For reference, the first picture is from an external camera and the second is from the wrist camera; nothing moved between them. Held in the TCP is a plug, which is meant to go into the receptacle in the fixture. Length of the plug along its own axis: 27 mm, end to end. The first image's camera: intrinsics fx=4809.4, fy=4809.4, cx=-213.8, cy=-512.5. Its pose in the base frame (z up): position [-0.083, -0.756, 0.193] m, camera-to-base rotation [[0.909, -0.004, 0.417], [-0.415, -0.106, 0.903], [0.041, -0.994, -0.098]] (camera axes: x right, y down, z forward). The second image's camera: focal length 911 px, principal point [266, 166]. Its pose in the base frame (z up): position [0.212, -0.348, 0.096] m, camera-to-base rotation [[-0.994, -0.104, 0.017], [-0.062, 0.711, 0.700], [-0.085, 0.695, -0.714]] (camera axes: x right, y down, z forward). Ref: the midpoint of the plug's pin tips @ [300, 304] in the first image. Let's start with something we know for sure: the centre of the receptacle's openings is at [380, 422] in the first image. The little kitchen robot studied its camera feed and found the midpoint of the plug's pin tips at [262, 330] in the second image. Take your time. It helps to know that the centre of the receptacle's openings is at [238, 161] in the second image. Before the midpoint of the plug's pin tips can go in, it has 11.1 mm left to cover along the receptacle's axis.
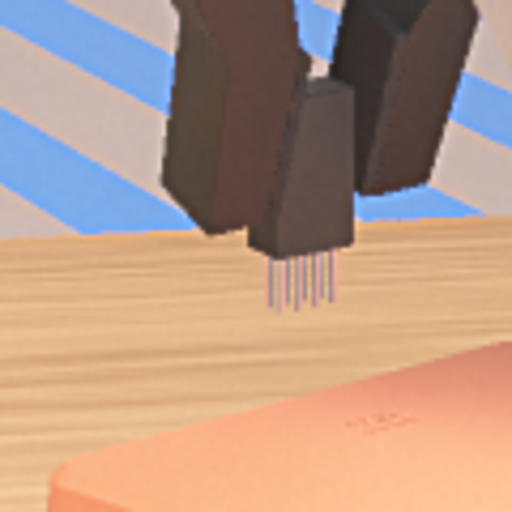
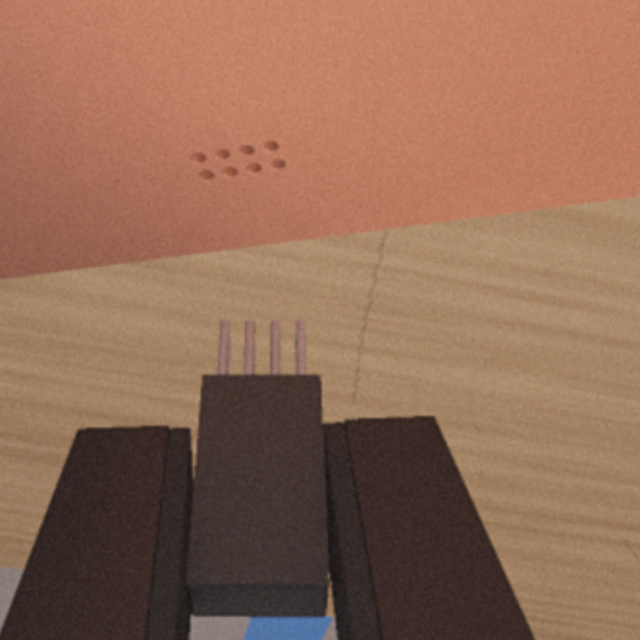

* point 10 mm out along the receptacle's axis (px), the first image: [385, 339]
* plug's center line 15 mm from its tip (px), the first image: [300, 183]
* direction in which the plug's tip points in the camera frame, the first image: [0.01, 0.99, 0.15]
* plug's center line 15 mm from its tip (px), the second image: [260, 467]
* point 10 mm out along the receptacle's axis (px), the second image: [226, 236]
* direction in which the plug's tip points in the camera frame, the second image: [0.01, -0.68, 0.73]
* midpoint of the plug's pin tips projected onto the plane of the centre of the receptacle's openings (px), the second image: [271, 247]
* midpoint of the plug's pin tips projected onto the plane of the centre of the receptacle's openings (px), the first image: [295, 395]

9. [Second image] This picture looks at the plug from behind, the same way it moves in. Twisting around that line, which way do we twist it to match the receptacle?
Counterclockwise.

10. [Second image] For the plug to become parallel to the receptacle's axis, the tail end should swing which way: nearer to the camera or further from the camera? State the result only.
further

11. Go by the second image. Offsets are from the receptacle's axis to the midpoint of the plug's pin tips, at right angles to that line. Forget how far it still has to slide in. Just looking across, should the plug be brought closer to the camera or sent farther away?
closer

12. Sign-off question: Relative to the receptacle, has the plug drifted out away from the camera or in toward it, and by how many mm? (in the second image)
Out away from the camera, 12.4 mm

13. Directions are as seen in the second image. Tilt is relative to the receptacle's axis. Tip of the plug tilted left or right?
Left

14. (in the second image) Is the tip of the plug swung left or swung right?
It's swung left.
